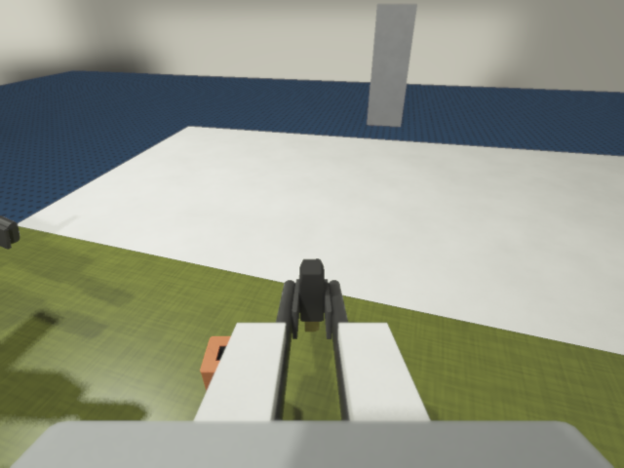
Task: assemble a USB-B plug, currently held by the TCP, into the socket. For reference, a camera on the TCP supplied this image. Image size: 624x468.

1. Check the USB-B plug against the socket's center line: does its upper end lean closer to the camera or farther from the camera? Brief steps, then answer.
Bottom at [312, 325]
30 mm back along its center line: [311, 285]
If it were straight, that would be at [312, 281]
The difference has a component of 4.1 px closer to the camera
At about 1.47 px/mm, that's 4.1 / 1.47 = 2.8 mm
Its upper end leans asin(2.8 / 30) = 5° that way, so its bottom points farther from the camera
=> closer

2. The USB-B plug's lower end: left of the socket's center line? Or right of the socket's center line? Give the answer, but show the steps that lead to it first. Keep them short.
Bottom at [312, 325], socket at [225, 353]
Gap along the axis ≈ 2.0 mm
Pushed straight in, it lands at [312, 328]
Its miss has a component of 88.5 px right
Scale that way ≈ 2.02 px/mm
Offset = 88.5 / 2.02 = 43.8 mm
=> right

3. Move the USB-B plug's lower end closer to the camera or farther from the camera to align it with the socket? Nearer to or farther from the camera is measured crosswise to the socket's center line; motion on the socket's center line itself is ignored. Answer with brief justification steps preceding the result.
Bottom at [312, 325], socket at [225, 353]
Gap along the axis ≈ 2.0 mm
Pushed straight in, it lands at [312, 328]
Its miss has a component of 12.0 px farther from the camera
Scale that way ≈ 1.6 px/mm
Offset = 12.0 / 1.6 = 7.5 mm
=> closer

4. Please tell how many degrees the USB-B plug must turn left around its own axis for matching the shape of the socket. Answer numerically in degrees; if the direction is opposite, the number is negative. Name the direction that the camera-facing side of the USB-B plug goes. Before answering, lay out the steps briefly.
Across its bottom, its midline runs from [305, 325] to [319, 325]
Matched to the socket, that would run from [305, 325] to [319, 325]
So it's rolled about 0°
=> 0
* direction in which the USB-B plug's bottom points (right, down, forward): [0.00, 0.78, 0.63]
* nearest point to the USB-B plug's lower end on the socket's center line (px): [225, 350]
